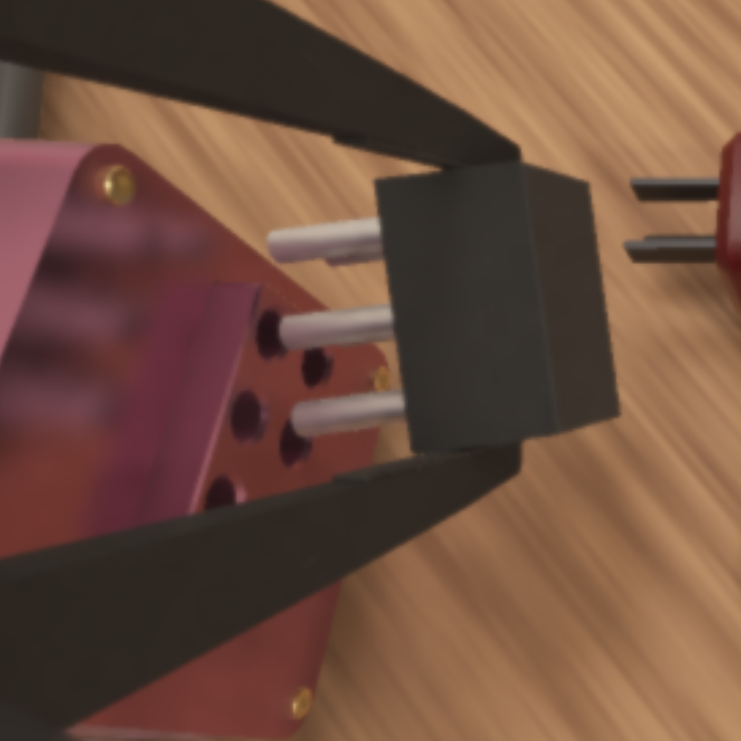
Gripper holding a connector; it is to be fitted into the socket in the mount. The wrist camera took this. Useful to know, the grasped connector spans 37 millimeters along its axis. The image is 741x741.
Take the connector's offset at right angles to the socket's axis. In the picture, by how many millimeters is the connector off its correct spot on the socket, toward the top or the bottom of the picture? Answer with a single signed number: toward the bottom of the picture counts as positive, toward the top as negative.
-14 mm
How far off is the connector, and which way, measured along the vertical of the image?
14 mm toward the top
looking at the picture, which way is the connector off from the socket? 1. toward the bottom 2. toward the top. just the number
2
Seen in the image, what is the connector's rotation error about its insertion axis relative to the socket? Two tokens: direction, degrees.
anticlockwise 23
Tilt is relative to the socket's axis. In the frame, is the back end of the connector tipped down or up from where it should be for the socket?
up
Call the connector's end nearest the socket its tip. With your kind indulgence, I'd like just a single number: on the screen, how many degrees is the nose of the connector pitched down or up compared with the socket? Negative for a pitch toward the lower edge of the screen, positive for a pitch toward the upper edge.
-9°
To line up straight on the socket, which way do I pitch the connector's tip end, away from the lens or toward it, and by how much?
Toward the lens, 3°
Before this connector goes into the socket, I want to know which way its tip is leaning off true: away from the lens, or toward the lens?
Away from the lens
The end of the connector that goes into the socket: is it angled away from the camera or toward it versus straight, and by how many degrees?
Away from the camera, 3°
